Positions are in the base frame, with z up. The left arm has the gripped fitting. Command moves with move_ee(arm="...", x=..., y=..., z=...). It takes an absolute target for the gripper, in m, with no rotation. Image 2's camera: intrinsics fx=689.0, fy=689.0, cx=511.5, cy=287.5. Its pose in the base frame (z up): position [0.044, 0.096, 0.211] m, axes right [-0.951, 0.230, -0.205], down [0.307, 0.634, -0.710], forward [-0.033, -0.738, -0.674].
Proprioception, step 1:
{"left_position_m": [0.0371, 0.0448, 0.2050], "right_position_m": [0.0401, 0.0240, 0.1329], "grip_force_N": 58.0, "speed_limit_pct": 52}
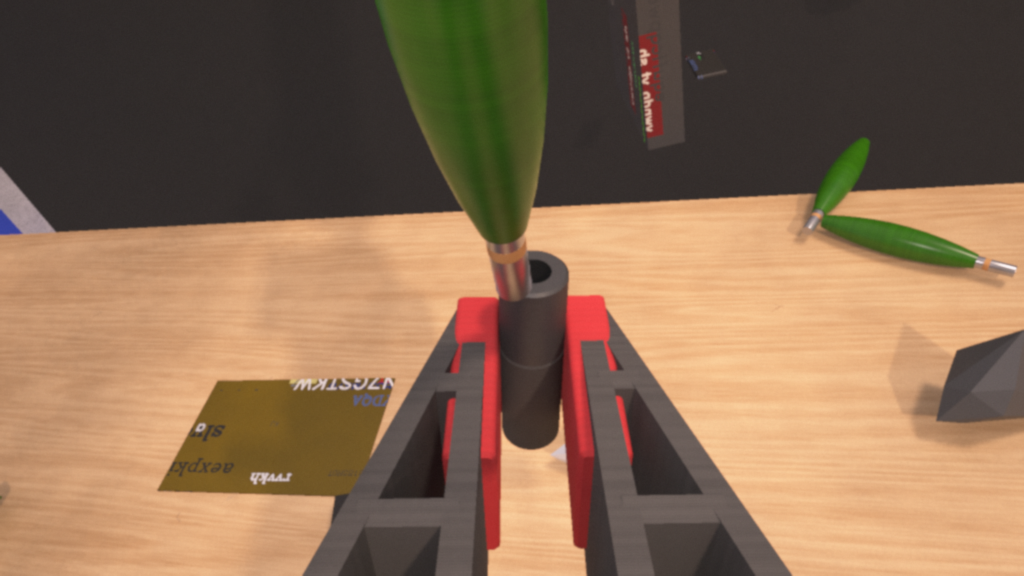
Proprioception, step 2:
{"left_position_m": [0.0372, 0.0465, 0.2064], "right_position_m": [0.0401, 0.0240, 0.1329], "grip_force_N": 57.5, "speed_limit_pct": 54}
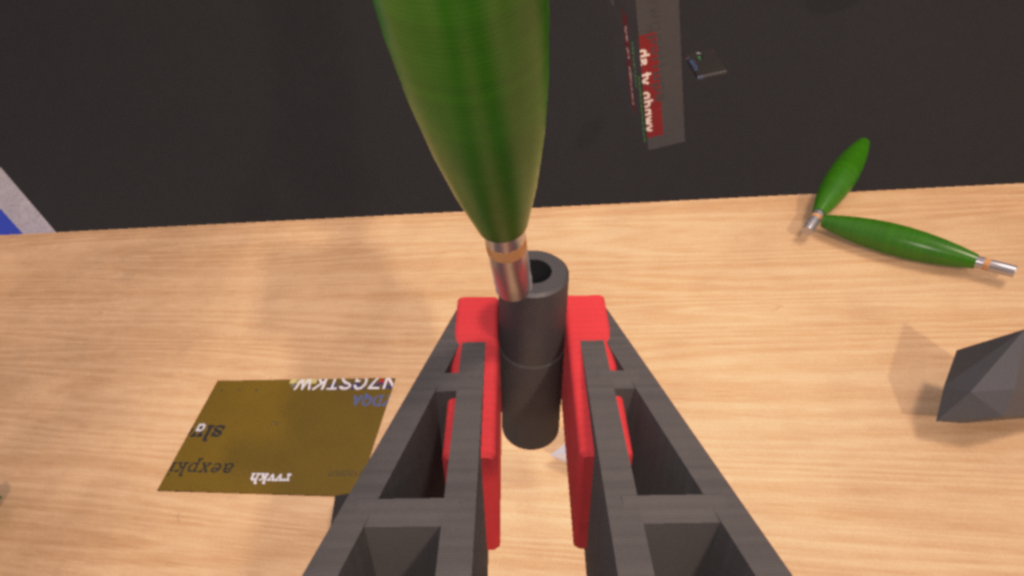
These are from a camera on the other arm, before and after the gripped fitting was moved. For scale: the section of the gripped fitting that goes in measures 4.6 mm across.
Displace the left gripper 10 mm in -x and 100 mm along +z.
move_ee(arm="left", x=0.0272, y=0.0465, z=0.3064)
